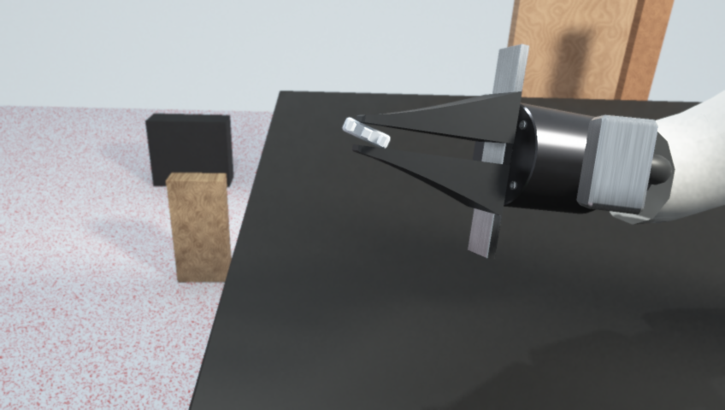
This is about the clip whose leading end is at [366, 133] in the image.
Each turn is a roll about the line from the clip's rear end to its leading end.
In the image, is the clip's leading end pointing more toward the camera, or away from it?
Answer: Toward
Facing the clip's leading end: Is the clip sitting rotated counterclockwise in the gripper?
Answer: No
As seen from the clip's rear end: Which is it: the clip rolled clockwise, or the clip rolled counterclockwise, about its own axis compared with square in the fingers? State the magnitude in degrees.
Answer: 17.4° counterclockwise
